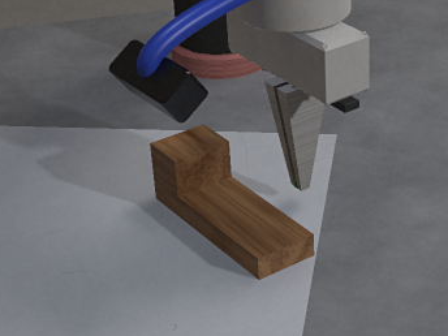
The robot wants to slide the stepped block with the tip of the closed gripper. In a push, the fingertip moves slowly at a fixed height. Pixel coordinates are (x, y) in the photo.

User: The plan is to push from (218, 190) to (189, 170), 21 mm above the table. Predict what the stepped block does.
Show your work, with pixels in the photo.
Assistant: In the photo, it goes mostly left.
The center of mass is at (218, 198). Projected to the push's height, it's at (218, 191).
The push's line passes through the center of mass.
Pushing left, through the center of mass, slides it with almost no turn.
Answer: It slides along with almost no turn.
